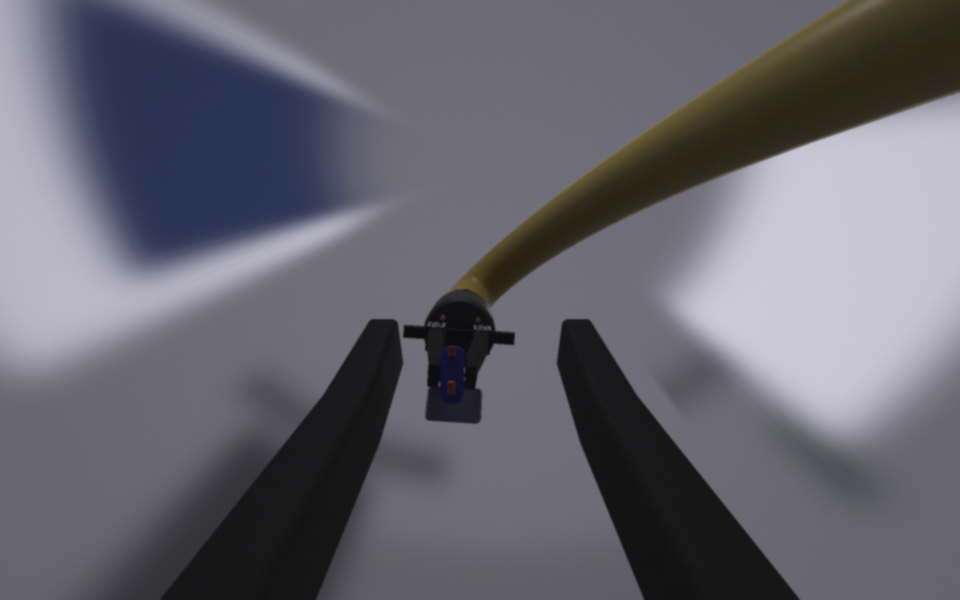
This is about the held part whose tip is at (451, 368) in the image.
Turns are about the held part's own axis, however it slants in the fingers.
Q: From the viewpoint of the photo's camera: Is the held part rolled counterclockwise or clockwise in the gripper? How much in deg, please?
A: Counterclockwise, 3°
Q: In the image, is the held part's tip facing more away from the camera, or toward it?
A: Toward
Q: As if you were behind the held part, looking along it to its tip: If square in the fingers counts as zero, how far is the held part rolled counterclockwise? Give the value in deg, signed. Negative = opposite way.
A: -3
